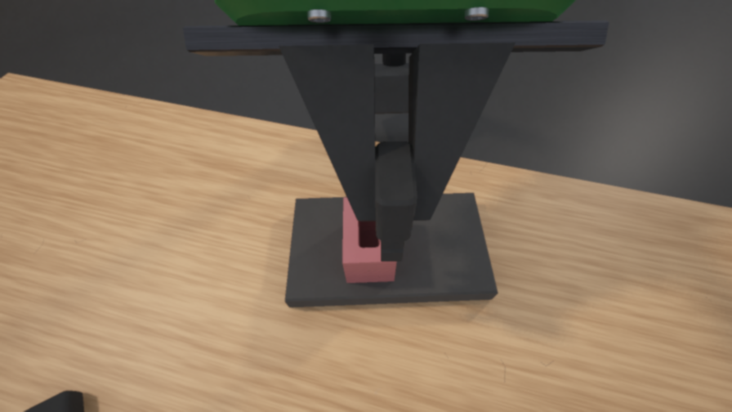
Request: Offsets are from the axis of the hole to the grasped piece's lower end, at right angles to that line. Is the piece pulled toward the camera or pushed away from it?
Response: pulled
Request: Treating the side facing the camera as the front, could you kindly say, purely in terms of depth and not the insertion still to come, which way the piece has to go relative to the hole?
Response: Toward the back
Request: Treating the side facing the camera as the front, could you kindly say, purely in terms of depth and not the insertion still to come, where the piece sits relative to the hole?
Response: In front of it
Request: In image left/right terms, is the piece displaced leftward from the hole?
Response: No
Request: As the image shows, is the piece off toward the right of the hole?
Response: Yes
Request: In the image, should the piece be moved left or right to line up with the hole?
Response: Left
